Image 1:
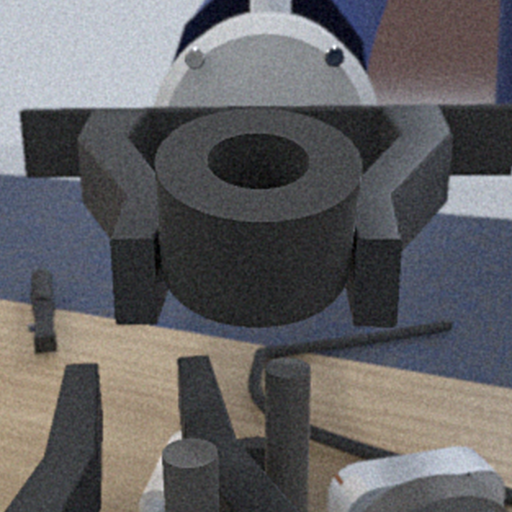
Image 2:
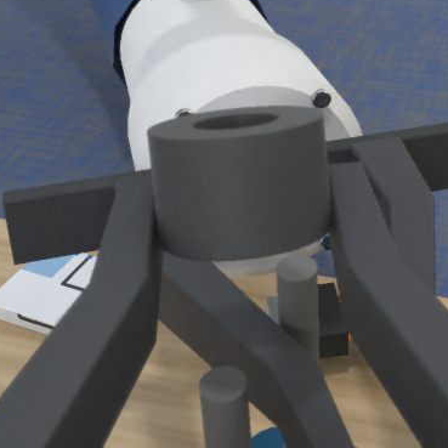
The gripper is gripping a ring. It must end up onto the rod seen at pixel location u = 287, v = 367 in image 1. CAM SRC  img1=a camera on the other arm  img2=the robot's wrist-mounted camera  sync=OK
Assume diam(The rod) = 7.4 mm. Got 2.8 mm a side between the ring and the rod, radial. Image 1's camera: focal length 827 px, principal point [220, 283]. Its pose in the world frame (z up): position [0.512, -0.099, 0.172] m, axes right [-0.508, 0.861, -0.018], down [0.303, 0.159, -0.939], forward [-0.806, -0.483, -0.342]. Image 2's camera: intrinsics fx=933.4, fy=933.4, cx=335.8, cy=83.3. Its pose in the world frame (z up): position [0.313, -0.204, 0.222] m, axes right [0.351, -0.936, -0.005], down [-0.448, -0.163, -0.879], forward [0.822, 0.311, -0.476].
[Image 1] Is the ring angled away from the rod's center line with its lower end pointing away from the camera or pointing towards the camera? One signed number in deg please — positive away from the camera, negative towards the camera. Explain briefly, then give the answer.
If it were straight, the ring would be seen about 71° from end-on
It's seen about 50° from end-on
Its top leans 71 - 50 = 21° towards the camera, so its lower end points away from the camera
So: 21
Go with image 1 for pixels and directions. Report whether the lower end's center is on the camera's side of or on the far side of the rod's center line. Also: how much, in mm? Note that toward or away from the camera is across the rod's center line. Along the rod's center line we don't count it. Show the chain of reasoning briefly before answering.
Image 1: lower end at [254, 264], rod at [287, 367]
Image 2: lower end at [247, 233], rod at [223, 383]
Let g be the gap along the axis, d the offset away from image 1's camera, and s the offset to the right in image 1
s ≈ -5.0 mm
In image 1 it looks 14.4 mm out along the axis: 0.9 g + 0.44 d + 0.01 s = 14.4
In image 2 it looks 21.3 mm out along the axis: 0.7 g - 0.72 d + 0.04 s = 21.3
Solving: g = 20.8 mm, d = -9.7 mm
So: 9.7 mm to the camera's side
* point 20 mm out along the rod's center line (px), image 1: [289, 248]
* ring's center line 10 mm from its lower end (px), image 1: [256, 206]
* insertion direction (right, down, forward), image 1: [0.02, 0.94, 0.34]
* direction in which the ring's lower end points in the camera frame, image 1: [0.00, 0.75, 0.66]
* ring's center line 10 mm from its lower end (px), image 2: [240, 169]
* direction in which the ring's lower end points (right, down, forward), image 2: [0.08, 0.99, 0.13]
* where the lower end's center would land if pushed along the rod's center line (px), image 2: [253, 335]
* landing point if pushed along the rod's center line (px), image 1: [255, 395]
